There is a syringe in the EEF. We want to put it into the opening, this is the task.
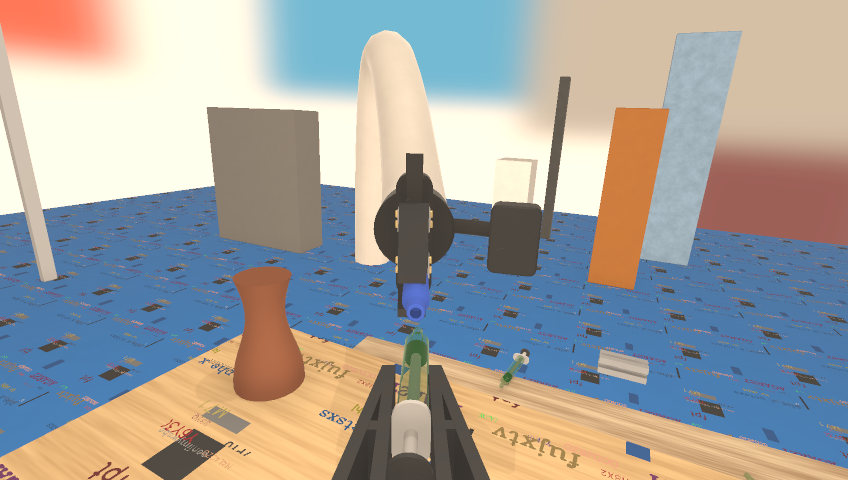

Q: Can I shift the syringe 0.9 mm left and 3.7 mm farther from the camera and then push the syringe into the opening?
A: No. That move goes the wrong way. Move the syringe 0.9 mm left and 3.7 mm closer to the camera. Then push it straight in.

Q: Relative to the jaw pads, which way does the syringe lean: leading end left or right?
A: right
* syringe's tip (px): (417, 331)
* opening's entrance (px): (415, 313)
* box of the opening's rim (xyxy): [409, 307, 421, 318]
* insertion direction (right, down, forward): [-0.01, -0.24, 0.97]
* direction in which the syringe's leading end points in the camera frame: [0.01, -0.20, 0.98]
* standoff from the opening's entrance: 10.6 mm
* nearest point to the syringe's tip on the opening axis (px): (415, 323)
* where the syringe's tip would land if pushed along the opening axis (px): (417, 320)
